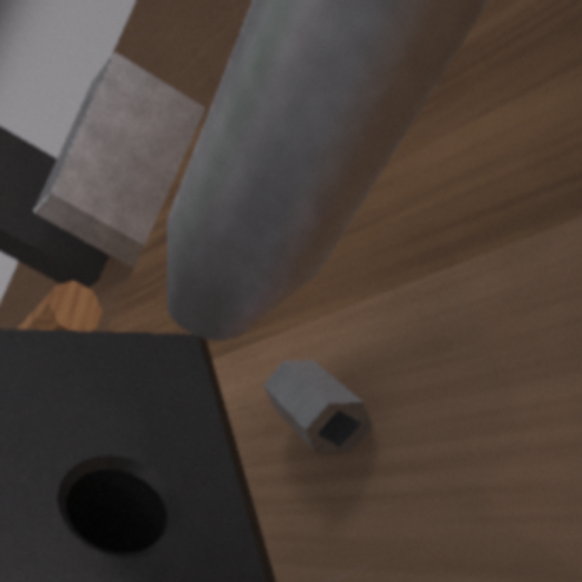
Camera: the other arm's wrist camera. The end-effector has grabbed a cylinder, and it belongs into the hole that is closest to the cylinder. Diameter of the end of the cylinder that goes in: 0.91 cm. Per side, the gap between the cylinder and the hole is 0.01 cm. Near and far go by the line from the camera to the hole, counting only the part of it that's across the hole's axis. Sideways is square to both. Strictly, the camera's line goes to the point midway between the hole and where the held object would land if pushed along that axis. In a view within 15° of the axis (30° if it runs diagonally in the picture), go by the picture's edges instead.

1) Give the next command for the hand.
Swing the cylinder's tail end 3° to the near side, pivoting on its tip. Then push it straight in.
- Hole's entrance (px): (118, 504)
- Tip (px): (207, 312)
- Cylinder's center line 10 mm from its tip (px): (283, 161)
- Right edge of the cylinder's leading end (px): (247, 327)
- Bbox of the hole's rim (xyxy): [67, 463, 170, 548]
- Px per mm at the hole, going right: 11.3
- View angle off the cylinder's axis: 55°
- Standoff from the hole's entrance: 22.4 mm
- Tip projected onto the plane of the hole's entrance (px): (118, 504)
